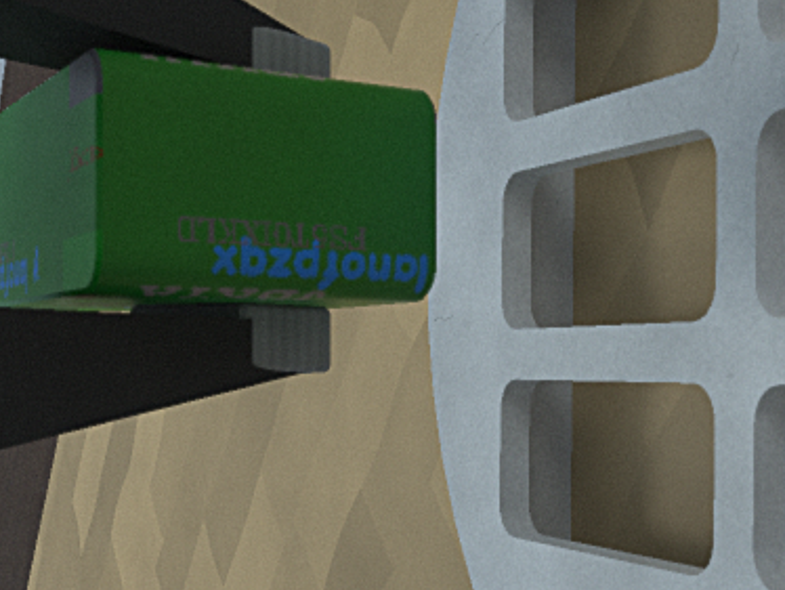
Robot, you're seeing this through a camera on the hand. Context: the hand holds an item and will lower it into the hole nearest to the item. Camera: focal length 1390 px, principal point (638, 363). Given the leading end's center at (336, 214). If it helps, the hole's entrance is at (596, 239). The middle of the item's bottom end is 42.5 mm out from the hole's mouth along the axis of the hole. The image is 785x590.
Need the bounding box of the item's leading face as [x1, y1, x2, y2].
[258, 89, 437, 311]
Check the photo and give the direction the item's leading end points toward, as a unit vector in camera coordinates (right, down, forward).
[0.81, 0.00, 0.58]
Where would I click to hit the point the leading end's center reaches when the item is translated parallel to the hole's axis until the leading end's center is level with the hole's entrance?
(601, 234)
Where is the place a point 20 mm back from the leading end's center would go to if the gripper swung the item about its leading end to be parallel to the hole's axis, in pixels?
(186, 203)
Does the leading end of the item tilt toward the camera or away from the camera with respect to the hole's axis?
away
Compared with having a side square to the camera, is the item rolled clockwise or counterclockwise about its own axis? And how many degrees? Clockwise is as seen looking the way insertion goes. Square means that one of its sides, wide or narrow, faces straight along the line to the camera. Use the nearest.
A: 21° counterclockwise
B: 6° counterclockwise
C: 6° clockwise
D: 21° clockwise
B
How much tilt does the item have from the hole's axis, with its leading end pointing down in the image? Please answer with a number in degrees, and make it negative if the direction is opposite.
0
